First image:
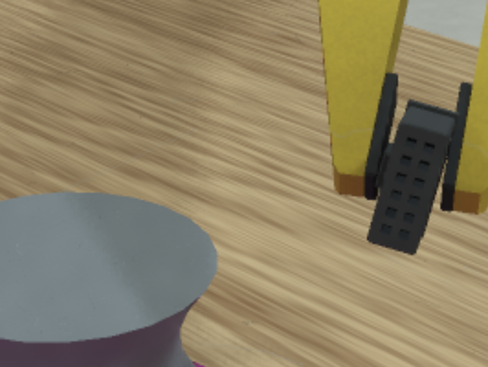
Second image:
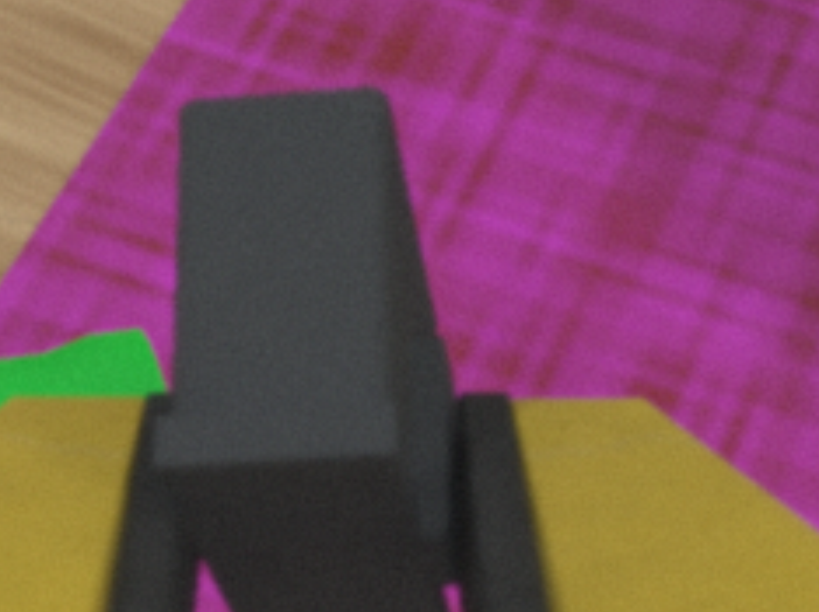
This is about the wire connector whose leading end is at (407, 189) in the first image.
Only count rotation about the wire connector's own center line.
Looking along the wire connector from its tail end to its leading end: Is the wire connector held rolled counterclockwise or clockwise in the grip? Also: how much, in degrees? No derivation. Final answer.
counterclockwise, 8°
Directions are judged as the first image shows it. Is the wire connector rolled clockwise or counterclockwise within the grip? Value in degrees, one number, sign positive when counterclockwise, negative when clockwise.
-8
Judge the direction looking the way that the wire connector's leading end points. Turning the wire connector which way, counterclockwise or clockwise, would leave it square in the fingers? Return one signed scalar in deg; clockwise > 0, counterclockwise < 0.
8
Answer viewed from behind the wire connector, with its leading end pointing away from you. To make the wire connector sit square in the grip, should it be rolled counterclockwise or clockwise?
clockwise
